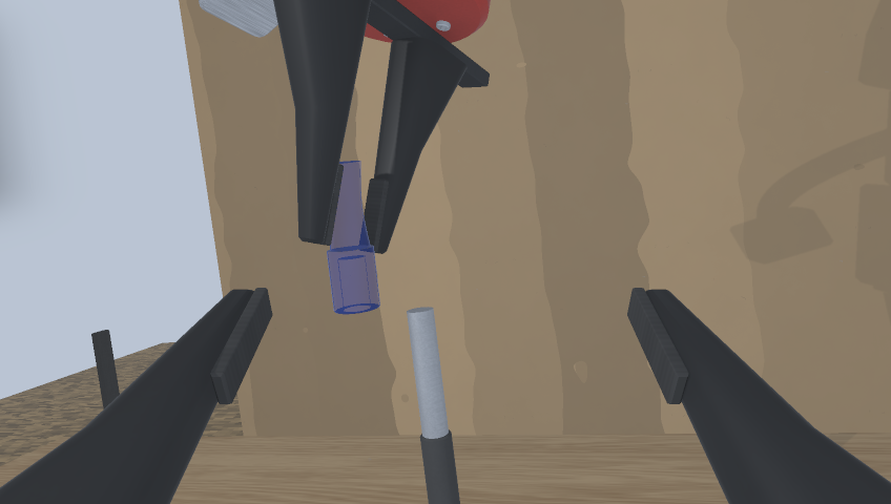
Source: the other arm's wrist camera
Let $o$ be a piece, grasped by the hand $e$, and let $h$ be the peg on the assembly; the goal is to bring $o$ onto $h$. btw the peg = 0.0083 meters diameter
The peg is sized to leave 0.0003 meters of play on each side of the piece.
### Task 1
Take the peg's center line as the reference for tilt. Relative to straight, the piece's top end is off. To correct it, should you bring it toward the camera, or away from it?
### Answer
away

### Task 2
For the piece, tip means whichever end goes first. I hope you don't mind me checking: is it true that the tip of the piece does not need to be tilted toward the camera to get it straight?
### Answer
No

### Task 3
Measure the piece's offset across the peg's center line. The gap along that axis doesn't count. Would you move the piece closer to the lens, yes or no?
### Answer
Yes
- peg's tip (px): [420, 309]
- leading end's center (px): [357, 308]
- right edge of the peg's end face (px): [433, 307]
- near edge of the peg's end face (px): [421, 312]
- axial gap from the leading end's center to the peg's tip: 0.6 mm
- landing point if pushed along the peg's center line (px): [357, 310]
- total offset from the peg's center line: 25.3 mm
